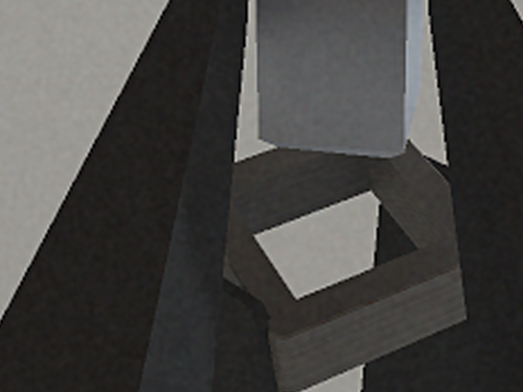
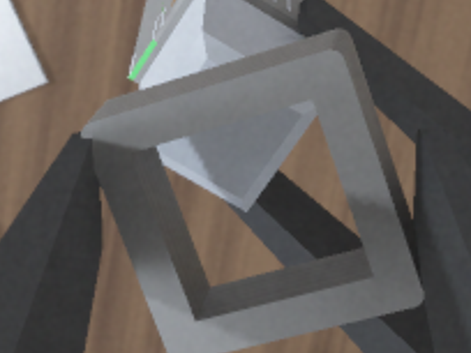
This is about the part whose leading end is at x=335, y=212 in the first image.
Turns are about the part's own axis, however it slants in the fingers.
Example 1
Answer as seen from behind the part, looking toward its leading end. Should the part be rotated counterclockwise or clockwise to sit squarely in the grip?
clockwise

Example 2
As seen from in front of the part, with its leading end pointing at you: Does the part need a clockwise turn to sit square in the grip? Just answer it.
no

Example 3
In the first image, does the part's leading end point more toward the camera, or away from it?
toward

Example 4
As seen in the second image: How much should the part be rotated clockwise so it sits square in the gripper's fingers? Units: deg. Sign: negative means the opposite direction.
19
